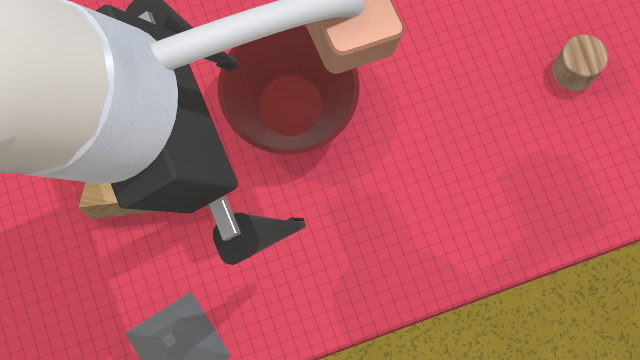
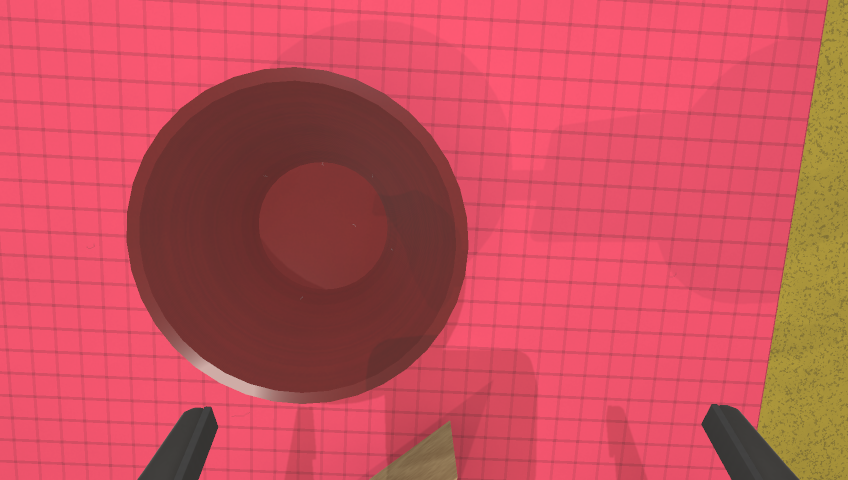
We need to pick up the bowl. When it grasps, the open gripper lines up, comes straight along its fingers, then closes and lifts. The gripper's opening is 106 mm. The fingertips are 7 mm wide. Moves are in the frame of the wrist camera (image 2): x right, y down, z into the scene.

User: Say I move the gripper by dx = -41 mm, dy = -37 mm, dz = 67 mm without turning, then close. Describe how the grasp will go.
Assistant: It's held firmly, and lifts cleanly.
